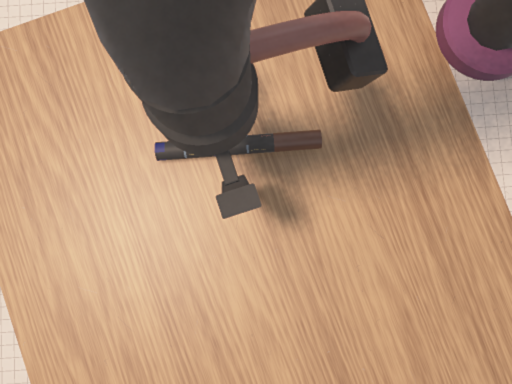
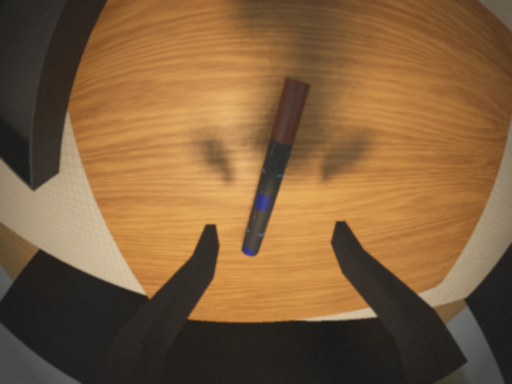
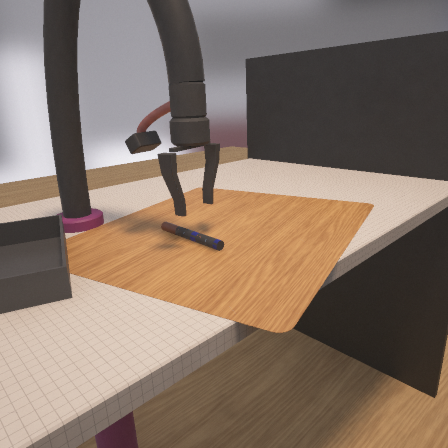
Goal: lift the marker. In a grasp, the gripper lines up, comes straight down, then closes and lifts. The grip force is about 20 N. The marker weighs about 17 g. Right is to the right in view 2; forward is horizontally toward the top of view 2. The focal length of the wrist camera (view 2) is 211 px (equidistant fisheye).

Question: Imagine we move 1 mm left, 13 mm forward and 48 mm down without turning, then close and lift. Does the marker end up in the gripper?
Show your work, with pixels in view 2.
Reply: Open fingertips: [225, 178] and [315, 177]
Their height above the table: 5 mm
Way in: clear.
The fingers overlap it by 11 mm from their tips.
Width at the pads: 20 mm
Once gripped, the pads press on it head-on.
Weight: about 17 g
Center of mass: [270, 179], 0 mm horizontally from the middle of where it's gripped
The pads can hold that.
Answer: Yes
